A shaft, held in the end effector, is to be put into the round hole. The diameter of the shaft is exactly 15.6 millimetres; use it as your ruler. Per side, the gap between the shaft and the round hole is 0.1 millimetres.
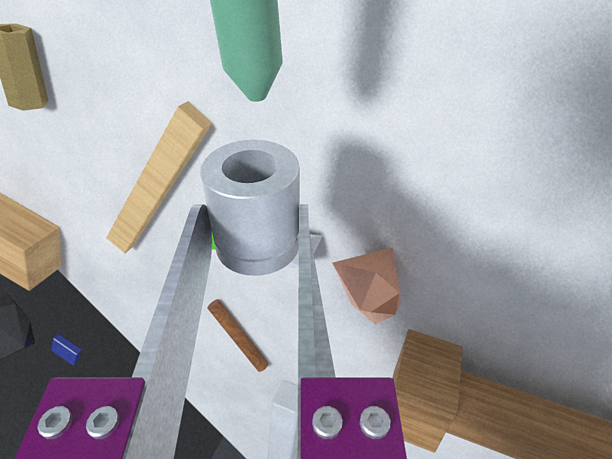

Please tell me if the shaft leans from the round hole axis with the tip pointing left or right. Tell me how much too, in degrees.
3° right
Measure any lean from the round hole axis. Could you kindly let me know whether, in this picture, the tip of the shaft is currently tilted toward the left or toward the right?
The tip is tilted toward the right.
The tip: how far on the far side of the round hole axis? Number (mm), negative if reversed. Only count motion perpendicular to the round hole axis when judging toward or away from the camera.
9.3
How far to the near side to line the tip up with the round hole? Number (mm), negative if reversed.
9.3
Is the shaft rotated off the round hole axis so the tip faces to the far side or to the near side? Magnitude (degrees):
0°
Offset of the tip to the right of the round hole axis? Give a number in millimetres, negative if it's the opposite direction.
3.7
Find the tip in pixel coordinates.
[257, 97]
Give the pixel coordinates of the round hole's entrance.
[249, 165]
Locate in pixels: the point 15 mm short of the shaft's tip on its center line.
[249, 40]
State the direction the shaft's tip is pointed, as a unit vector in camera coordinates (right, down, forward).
[0.05, 0.71, 0.70]
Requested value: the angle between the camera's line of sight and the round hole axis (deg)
55
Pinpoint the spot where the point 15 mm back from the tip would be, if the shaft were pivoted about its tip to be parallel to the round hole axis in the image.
[252, 40]
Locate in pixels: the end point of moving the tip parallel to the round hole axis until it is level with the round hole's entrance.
[261, 146]
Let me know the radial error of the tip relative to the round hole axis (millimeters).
10.0
